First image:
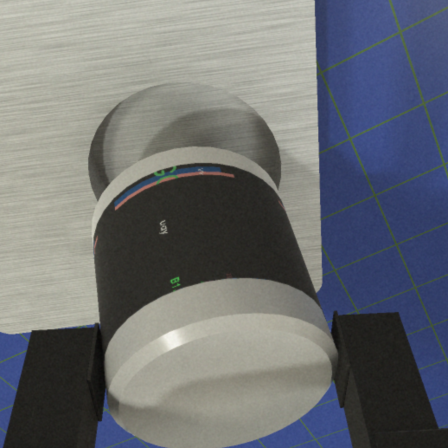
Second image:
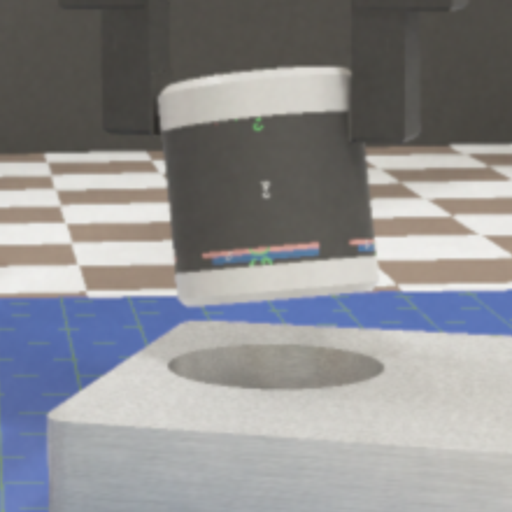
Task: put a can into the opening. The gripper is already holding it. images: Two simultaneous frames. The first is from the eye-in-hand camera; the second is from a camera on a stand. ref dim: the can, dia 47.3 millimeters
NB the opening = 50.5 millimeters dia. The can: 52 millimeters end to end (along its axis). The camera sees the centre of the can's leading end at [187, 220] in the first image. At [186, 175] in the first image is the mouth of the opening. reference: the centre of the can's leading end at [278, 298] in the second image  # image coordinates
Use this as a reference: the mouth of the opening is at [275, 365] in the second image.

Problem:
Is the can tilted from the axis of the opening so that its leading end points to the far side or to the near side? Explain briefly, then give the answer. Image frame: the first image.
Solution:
If it were straight, the can would be seen about 35° from end-on
It's seen about 43° from end-on
Its tail end leans 43 - 35 = 8° to the far side, so its leading end points to the near side
Answer: near side
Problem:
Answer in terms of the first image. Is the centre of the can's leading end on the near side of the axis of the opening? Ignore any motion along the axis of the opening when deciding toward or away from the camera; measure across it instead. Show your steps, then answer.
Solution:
The first image: leading end at [187, 220], opening at [186, 175]
The second image: leading end at [278, 298], opening at [275, 365]
Let g be the gap along the axis, d the offset away from the first image's camera, and s the offset to the right in the first image
s ≈ 0.5 mm
In the first image it looks 11.1 mm out along the axis: 0.52 g + 0.85 d = 11.1
In the second image it looks 15.7 mm out along the axis: 0.98 g + 0.19 d + 0.08 s = 15.7
Solving: g = 15.3 mm, d = 3.7 mm
Answer: no
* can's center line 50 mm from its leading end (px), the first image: [226, 388]
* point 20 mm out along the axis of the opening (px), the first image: [185, 219]
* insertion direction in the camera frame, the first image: [-0.06, -0.69, 0.72]
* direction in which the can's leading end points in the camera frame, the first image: [-0.21, -0.77, 0.61]
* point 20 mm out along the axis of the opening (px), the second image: [274, 281]
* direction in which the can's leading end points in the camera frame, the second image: [0.09, 0.99, -0.10]
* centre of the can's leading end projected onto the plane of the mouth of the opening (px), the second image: [279, 362]
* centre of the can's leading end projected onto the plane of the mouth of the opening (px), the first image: [187, 187]
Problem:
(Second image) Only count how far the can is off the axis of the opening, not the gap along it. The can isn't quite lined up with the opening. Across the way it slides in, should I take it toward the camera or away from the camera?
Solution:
toward
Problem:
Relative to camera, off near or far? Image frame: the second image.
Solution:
Far
